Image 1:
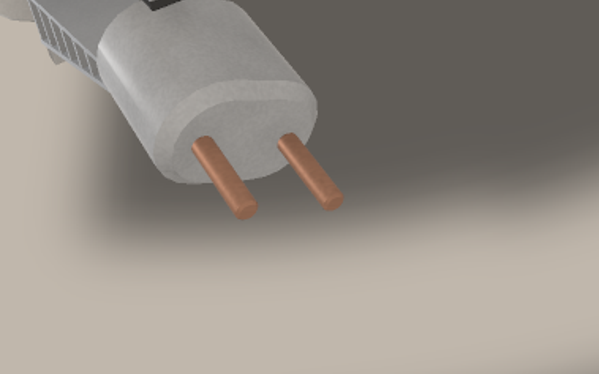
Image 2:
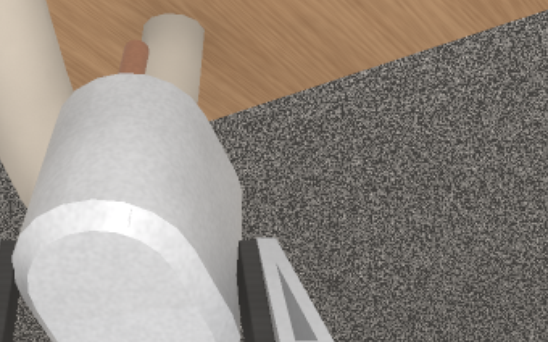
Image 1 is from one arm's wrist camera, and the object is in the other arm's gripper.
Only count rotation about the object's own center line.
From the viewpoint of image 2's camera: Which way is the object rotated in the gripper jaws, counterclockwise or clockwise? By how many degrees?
counterclockwise, 26.7 deg
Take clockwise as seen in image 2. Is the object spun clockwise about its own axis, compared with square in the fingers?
no
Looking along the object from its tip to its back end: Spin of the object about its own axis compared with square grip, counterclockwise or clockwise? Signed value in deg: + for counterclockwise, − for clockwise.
-26.7
